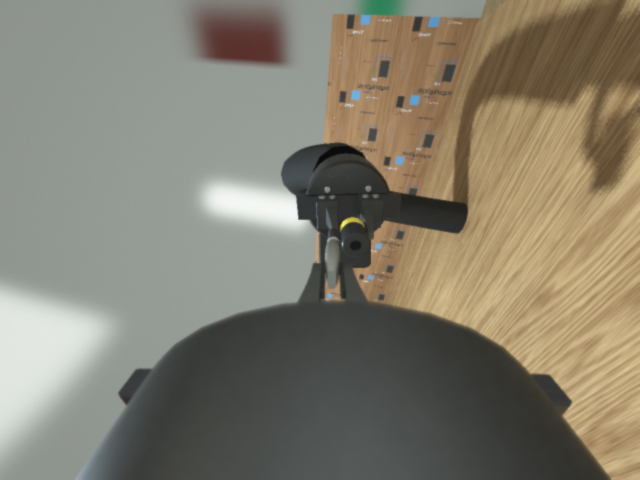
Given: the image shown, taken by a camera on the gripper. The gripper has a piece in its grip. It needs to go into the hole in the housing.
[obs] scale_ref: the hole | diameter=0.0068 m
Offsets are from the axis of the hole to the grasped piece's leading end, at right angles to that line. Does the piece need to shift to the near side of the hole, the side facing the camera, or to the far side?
far
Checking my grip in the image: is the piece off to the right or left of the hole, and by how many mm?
Left, 12 mm
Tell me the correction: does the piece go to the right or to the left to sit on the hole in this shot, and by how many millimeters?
To the right, 12 millimeters
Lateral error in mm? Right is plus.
-12 mm
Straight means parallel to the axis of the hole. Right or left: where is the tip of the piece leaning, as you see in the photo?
right
